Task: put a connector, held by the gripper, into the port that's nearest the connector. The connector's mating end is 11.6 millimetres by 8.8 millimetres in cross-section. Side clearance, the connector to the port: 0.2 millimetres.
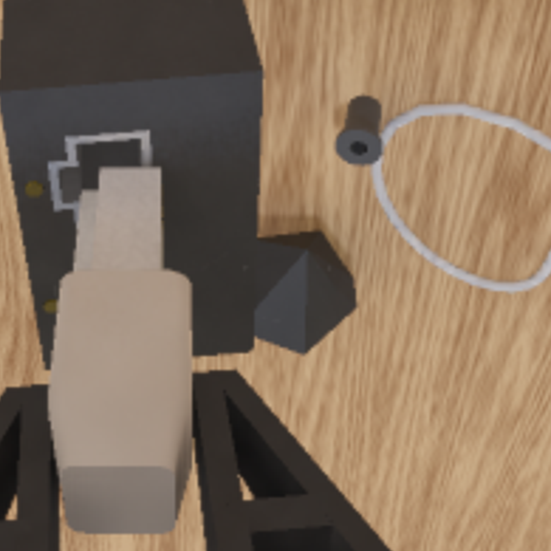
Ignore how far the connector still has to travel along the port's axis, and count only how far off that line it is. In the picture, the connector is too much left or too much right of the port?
Too much right

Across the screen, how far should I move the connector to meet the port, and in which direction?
2.1 mm to the left

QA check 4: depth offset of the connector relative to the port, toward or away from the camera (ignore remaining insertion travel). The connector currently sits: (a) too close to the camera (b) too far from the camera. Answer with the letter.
b

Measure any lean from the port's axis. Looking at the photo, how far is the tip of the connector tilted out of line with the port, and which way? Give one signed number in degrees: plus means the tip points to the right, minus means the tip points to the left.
5.6°

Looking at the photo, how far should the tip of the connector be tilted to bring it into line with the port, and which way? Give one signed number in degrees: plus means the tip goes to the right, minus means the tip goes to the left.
-5.6°
